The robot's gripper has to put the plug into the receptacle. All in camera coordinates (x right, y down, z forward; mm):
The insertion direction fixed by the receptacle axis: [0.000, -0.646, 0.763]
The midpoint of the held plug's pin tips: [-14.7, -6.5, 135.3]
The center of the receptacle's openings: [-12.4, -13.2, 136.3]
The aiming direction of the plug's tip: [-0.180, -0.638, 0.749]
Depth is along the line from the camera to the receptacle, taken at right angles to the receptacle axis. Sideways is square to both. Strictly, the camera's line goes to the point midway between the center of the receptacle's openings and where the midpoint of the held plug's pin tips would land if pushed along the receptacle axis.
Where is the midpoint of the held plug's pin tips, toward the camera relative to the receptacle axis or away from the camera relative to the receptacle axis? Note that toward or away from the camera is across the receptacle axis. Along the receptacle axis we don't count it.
away
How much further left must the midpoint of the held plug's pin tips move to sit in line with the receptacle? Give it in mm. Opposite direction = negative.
-2
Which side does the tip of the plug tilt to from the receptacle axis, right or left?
left
